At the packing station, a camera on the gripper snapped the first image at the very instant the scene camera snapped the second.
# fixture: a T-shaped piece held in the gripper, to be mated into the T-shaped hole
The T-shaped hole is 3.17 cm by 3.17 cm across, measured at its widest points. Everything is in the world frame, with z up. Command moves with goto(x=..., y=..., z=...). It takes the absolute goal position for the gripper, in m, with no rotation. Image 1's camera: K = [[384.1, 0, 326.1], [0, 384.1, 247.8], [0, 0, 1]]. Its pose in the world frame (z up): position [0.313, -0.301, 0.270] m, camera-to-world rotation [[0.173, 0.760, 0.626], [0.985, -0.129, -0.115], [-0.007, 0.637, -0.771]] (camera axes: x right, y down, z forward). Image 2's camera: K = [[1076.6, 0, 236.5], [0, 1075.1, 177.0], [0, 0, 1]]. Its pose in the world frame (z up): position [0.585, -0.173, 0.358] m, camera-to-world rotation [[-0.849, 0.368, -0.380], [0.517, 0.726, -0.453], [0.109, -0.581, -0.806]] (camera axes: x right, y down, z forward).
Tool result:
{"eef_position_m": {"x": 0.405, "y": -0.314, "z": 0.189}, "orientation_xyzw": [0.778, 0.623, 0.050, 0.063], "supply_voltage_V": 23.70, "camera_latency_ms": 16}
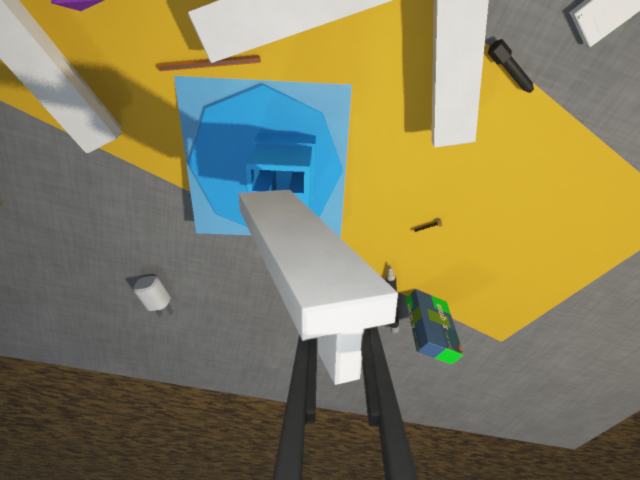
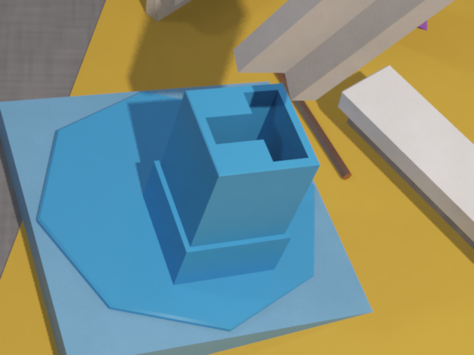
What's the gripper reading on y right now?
-0.314 m
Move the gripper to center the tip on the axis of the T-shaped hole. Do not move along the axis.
goto(x=0.406, y=-0.310, z=0.189)
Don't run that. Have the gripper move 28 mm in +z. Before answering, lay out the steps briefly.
Now at {"x": 0.405, "y": -0.314, "z": 0.189}
Move by {"x": 0.000, "y": 0.000, "z": 0.028}
x: 0.405 + 0.000 = 0.405
y: -0.314 + 0.000 = -0.314
z: 0.189 + 0.028 = 0.217
Final answer: goto(x=0.405, y=-0.314, z=0.217)
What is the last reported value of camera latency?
16 ms
